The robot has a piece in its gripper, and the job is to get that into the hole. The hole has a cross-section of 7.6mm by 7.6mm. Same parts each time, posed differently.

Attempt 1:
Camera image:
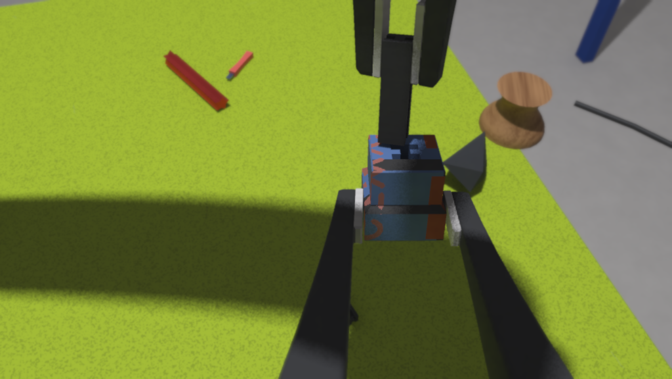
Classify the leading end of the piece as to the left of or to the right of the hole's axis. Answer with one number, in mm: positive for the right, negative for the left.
-3.5
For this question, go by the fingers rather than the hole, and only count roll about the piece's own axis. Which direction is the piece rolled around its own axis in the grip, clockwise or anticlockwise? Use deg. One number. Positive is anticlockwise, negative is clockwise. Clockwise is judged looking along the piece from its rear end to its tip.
+9.2
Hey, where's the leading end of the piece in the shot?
x=393, y=138
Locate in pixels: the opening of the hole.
x=405, y=151

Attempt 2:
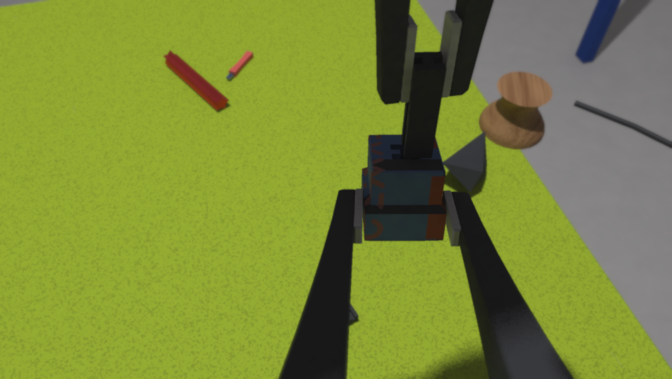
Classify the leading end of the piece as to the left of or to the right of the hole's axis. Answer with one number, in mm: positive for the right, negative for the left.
+2.9
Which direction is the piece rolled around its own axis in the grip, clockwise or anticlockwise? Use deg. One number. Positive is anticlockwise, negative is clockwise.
-9.7
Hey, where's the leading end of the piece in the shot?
x=416, y=149
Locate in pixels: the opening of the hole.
x=405, y=151

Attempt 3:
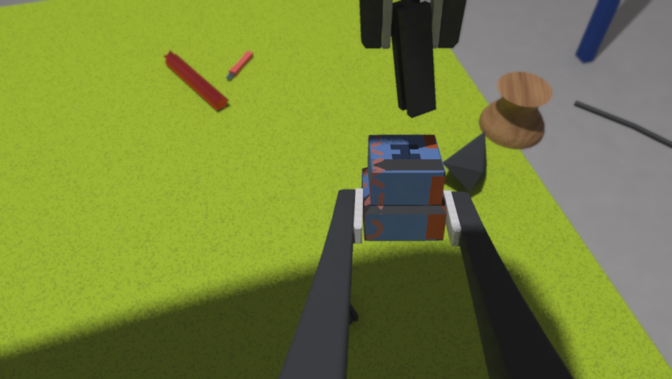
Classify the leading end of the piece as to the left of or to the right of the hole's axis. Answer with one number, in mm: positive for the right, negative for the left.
+2.1
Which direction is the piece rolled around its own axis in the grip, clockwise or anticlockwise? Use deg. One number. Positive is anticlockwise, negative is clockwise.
+22.7
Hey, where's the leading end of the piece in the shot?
x=417, y=108
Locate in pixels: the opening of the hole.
x=405, y=151

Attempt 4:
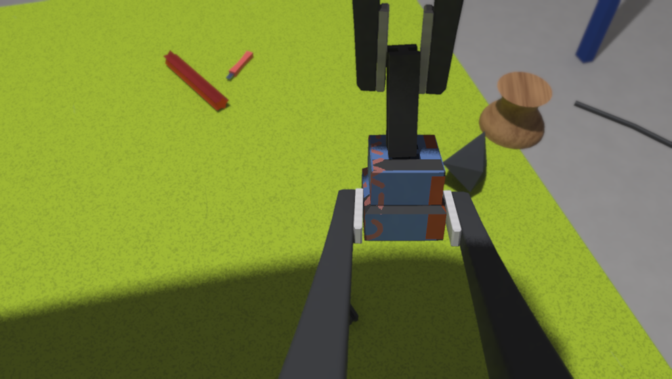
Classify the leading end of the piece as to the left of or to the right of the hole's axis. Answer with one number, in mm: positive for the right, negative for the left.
-1.2
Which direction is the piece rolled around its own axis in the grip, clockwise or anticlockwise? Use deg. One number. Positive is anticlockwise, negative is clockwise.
+8.2
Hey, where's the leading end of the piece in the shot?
x=400, y=150
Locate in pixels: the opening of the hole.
x=405, y=151

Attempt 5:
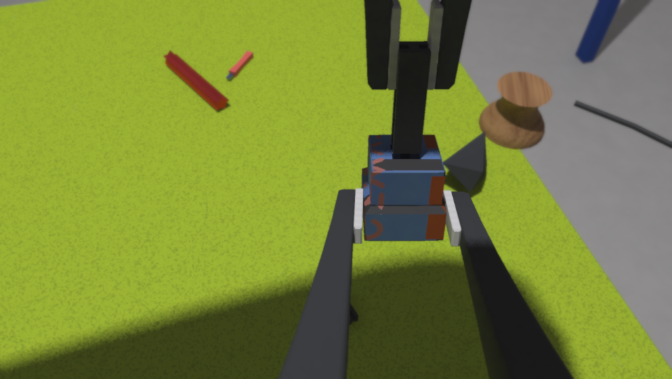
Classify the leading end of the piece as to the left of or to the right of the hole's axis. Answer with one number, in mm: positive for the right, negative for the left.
0.0
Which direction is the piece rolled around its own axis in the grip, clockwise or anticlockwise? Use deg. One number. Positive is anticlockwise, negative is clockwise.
0.0
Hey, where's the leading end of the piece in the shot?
x=405, y=146
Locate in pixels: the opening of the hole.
x=405, y=151

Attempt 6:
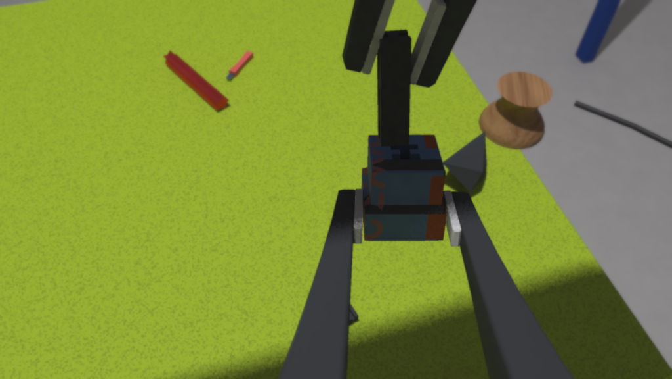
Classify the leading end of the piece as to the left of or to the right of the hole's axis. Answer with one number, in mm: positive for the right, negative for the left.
-3.4
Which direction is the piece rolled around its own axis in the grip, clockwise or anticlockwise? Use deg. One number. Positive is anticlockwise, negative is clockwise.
-3.5
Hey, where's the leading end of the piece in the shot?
x=393, y=139
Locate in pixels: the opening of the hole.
x=405, y=151

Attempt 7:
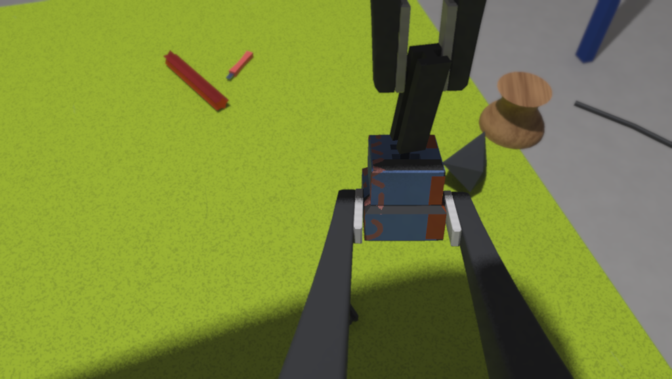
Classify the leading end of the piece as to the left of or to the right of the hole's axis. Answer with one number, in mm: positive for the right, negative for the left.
+0.3
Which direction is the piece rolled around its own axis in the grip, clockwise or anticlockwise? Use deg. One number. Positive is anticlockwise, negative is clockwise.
+13.7
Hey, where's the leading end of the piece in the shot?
x=407, y=142
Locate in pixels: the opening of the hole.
x=405, y=151
